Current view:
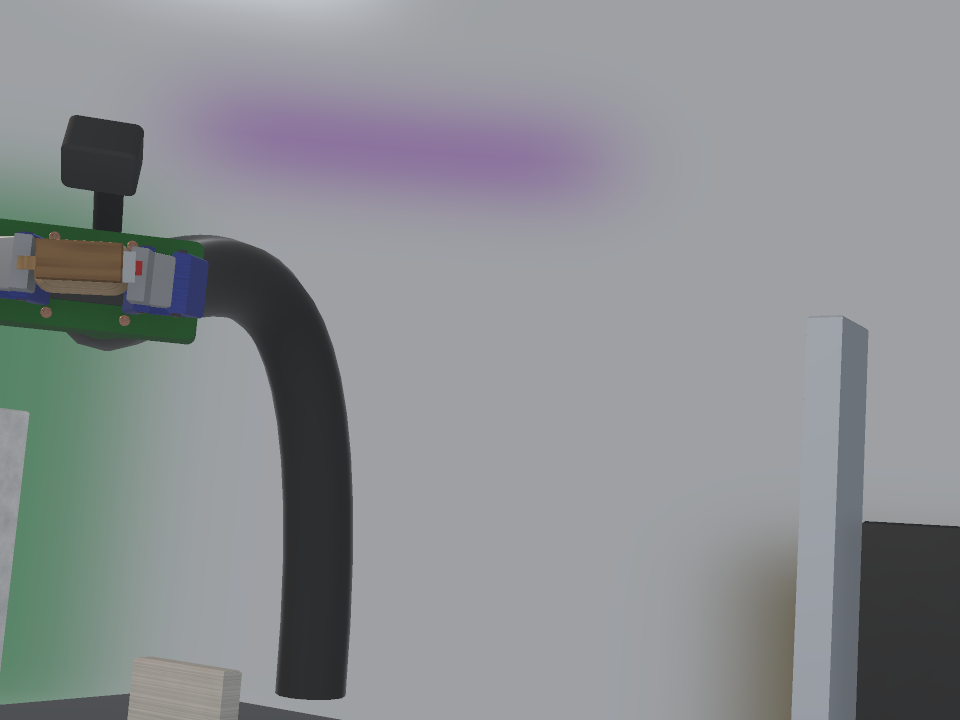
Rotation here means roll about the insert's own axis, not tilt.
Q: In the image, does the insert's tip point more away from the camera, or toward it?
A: Toward
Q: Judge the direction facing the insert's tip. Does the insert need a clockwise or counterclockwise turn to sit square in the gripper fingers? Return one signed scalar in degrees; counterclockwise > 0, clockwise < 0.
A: -3.7
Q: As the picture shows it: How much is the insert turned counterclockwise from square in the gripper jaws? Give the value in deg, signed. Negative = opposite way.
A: 3.7
